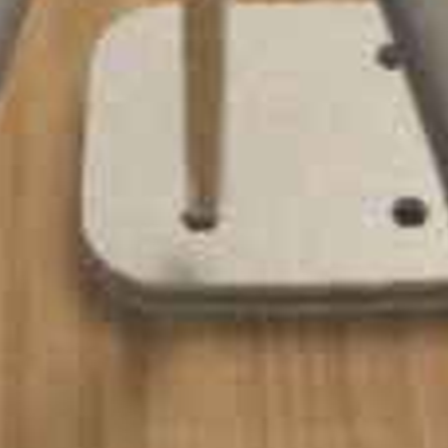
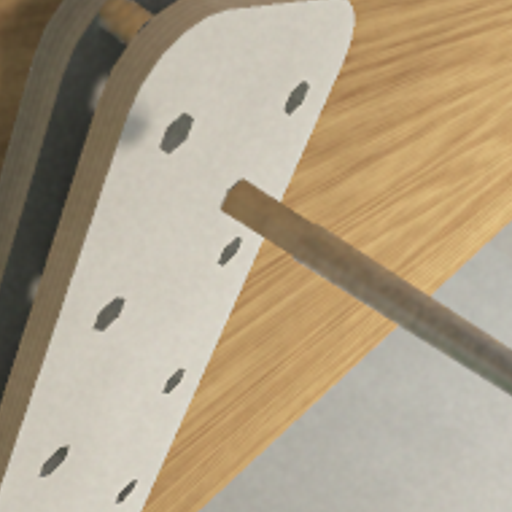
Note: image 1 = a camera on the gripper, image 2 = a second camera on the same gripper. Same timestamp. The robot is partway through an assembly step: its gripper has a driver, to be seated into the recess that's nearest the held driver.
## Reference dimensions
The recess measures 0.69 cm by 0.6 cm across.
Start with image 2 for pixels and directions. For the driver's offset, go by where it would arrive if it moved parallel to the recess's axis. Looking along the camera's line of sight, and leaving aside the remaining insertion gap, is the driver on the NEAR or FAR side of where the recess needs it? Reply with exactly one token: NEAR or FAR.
NEAR
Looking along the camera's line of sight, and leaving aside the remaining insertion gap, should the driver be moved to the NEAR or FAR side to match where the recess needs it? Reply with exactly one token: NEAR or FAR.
FAR
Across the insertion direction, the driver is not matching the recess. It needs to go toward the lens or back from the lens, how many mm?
Back from the lens, 3.7 mm.
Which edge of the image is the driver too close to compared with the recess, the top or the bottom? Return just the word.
bottom
